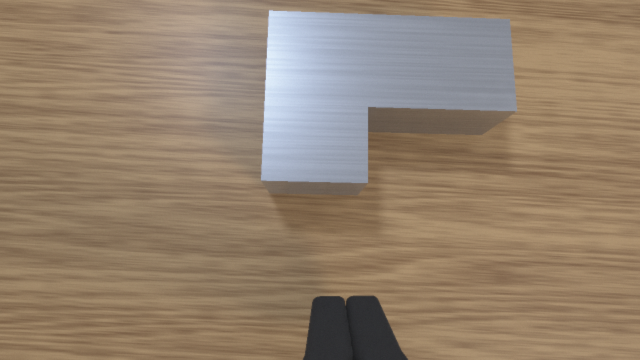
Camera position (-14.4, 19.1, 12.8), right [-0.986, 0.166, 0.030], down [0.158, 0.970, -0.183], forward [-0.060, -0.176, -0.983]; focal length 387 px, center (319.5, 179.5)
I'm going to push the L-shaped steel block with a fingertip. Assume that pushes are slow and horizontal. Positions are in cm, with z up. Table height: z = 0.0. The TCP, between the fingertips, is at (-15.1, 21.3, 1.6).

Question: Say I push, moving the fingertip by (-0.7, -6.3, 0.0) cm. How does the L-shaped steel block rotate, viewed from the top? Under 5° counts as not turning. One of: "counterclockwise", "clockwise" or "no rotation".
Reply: clockwise

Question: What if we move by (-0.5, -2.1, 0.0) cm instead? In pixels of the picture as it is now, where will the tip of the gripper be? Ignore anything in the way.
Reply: (349, 248)

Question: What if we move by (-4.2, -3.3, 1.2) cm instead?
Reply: (482, 182)
